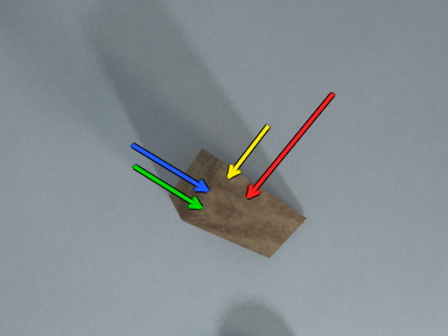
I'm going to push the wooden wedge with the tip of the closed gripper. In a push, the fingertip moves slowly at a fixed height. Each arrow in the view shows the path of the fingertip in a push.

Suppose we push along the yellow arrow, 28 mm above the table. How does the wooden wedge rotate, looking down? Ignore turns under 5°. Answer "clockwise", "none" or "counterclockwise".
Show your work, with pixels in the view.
The push goes from (267, 126) to (229, 176).
In the view, it goes mostly down.
The center of mass is at (230, 204). Projected to the push's height, it's at (242, 216).
The push's line passes left of the center of mass.
Pushing down, left of the center of mass, turns it counterclockwise.
Answer: counterclockwise
